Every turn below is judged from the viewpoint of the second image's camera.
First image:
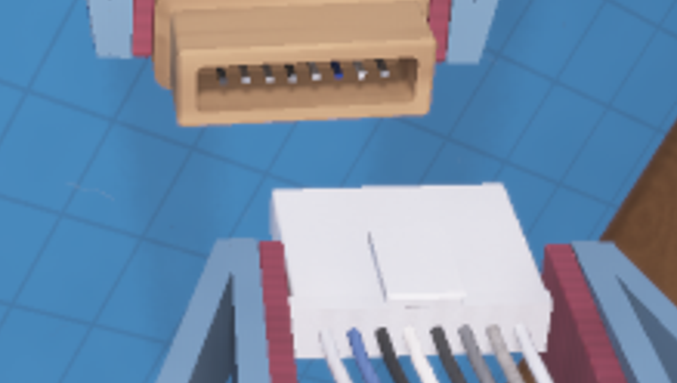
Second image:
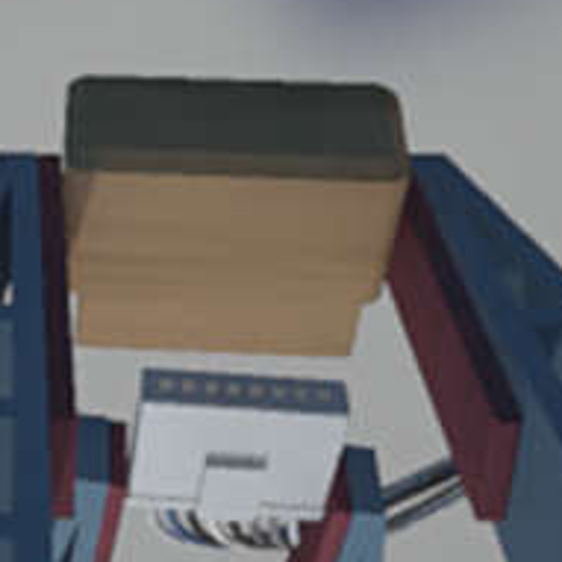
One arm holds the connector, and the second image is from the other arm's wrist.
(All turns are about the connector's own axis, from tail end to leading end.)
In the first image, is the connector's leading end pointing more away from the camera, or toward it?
Away
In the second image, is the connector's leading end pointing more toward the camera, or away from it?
Toward
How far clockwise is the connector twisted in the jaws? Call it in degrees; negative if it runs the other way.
-0.3
